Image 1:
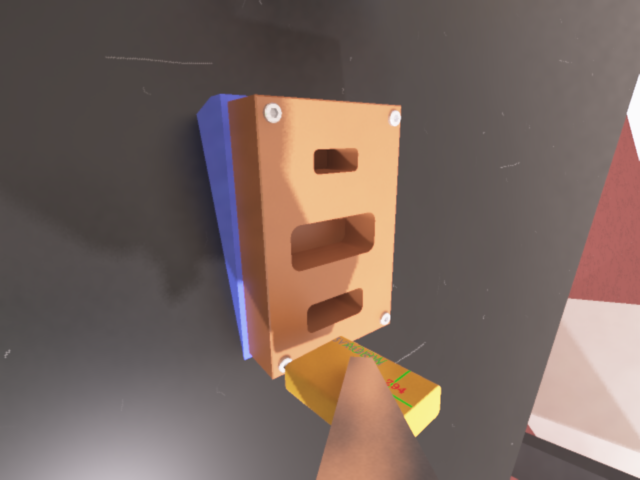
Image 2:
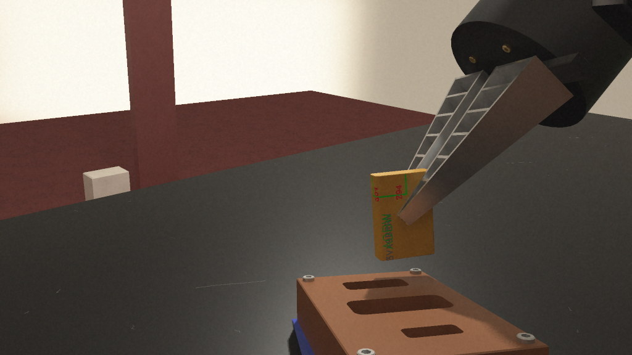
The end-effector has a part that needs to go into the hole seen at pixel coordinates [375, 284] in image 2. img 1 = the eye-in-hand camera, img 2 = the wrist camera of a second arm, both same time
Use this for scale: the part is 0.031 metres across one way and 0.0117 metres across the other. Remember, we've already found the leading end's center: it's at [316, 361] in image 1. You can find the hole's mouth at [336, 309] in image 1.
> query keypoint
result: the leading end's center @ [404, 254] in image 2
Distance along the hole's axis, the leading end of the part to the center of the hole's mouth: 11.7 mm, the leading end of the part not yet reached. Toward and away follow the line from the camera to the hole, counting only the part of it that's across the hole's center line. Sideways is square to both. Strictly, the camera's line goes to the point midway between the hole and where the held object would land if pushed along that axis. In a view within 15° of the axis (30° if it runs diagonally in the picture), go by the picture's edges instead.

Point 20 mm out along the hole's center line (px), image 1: [368, 328]
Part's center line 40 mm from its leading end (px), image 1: [399, 414]
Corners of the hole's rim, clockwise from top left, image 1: [306, 306], [363, 286], [362, 311], [307, 335]
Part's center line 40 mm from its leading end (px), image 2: [401, 181]
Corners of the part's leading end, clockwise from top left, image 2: [373, 255], [427, 248], [436, 253], [381, 261]
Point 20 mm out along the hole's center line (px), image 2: [375, 245]
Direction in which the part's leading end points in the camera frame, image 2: [0.07, 0.99, 0.14]
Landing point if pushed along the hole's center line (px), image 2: [404, 275]
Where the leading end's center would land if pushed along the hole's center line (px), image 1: [300, 347]
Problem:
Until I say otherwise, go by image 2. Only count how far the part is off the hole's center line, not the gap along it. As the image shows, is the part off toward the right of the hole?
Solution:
Yes
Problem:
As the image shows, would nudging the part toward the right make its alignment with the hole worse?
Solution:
Yes
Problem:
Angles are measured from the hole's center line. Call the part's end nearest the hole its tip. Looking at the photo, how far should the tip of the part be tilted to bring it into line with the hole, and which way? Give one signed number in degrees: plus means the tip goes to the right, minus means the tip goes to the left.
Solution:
-3°
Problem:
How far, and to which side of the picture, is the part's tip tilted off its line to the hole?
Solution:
3° to the right
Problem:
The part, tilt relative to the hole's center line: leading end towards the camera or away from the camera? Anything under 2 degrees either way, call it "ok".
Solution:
Away
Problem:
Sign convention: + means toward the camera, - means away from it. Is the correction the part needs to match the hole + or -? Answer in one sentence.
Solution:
The correction is +.
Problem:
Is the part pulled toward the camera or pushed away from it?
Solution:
pushed
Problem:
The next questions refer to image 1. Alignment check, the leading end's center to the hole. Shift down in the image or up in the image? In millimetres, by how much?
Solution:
Up, 22.6 mm
